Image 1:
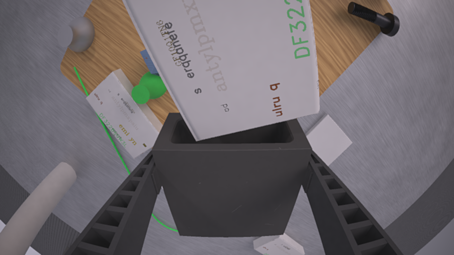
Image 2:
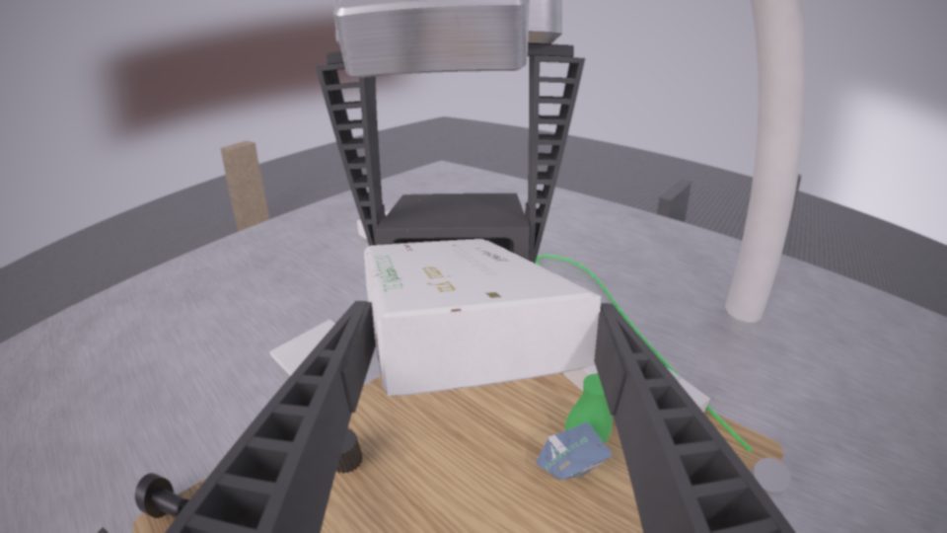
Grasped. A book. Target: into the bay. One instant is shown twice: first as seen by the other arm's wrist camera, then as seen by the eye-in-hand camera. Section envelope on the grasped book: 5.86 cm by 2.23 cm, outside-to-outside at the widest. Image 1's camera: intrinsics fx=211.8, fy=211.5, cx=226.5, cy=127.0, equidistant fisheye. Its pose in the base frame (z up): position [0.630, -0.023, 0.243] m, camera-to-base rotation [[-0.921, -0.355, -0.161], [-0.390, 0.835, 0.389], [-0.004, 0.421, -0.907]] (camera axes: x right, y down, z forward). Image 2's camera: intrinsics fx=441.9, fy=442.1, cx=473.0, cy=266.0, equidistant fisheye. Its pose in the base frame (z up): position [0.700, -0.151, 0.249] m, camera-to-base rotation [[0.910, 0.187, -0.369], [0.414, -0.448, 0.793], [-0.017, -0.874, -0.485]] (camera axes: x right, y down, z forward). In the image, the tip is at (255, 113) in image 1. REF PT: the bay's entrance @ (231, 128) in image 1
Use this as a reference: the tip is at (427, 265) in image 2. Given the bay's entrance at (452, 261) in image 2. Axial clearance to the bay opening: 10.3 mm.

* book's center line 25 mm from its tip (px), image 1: (241, 67)
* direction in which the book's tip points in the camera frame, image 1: [0.30, 0.71, 0.64]
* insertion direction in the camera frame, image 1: [0.01, 0.84, 0.54]
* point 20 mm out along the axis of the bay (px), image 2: (450, 277)
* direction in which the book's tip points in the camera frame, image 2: [-0.27, -0.20, 0.94]
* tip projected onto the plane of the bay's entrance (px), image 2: (429, 257)
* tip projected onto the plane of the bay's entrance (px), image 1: (254, 131)
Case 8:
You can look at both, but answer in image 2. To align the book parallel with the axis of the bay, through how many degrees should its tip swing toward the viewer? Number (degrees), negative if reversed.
+13
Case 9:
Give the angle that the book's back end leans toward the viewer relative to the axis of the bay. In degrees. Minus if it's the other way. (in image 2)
+13
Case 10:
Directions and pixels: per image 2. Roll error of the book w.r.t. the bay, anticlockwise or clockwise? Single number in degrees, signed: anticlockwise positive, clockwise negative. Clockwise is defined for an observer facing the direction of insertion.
-1
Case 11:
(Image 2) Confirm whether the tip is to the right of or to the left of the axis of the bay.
left
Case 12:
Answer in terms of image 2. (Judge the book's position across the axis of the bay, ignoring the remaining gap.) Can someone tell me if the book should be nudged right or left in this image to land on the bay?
It should be nudged right.
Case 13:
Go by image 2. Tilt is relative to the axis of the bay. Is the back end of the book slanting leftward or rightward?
It slants rightward.
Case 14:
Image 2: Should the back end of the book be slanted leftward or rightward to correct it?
It should be slanted leftward.
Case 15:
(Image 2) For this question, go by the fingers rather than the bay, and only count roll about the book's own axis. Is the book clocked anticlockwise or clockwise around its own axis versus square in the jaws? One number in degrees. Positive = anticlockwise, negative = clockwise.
+1
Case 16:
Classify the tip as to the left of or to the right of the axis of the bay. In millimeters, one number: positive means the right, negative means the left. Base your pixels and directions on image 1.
+12
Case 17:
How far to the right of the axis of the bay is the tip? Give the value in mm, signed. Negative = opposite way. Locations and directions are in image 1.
+12
